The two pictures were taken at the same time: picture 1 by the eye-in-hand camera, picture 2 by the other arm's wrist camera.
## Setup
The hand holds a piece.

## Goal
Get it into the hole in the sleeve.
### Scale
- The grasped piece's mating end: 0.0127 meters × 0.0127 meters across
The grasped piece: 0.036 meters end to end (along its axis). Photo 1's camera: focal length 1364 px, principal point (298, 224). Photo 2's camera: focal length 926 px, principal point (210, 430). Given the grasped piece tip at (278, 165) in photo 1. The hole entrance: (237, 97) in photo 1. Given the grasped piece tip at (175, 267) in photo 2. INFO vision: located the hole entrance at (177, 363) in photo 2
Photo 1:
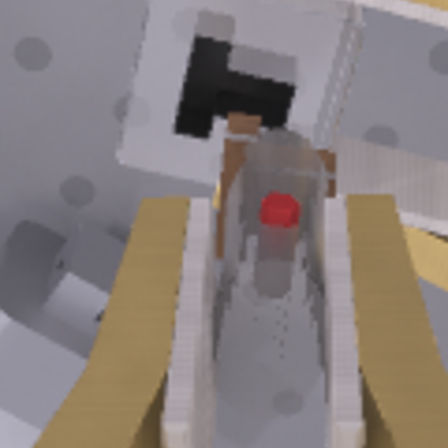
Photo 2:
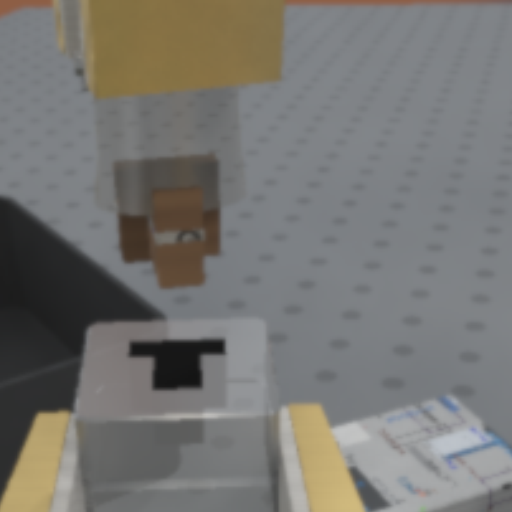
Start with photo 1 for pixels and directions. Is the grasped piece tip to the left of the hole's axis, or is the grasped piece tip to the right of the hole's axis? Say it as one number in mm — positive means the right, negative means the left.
5.5
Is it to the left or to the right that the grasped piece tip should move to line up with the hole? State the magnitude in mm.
5.5 mm left
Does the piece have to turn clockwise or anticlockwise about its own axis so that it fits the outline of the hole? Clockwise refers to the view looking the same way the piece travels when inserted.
clockwise
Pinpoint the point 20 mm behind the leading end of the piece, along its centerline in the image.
(273, 254)
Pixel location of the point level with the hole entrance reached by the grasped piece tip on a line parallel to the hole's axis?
(280, 103)
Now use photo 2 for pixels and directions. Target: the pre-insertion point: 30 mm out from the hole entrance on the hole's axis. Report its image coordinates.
(167, 150)
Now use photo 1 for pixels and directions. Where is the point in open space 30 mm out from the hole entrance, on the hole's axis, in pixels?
(226, 213)
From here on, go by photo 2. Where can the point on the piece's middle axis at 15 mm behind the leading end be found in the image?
(169, 147)
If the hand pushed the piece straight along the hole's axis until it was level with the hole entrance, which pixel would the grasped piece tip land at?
(180, 384)
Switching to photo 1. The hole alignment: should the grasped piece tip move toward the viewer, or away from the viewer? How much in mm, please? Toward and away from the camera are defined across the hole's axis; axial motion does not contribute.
0.6 mm toward
